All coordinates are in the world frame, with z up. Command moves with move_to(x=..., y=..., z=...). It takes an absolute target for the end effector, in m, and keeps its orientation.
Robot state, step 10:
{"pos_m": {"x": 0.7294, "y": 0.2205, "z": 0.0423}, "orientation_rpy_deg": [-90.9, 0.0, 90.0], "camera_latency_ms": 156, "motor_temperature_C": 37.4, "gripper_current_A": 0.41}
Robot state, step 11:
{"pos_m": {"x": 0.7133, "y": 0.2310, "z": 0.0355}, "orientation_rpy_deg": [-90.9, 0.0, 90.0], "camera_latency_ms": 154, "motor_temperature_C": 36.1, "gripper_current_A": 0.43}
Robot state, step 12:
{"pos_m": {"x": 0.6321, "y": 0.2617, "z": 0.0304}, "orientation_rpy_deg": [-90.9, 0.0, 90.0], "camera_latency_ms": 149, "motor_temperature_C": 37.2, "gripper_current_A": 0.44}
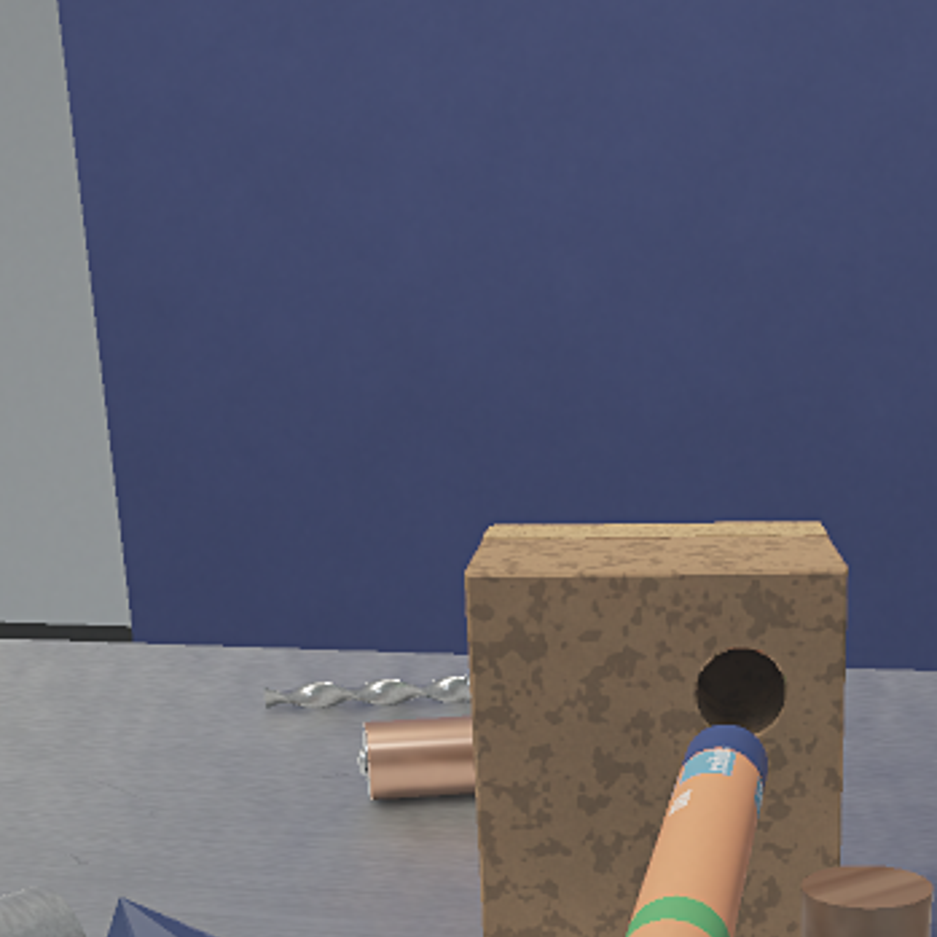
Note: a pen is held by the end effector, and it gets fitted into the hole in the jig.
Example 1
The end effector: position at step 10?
{"x": 0.7294, "y": 0.2205, "z": 0.0423}
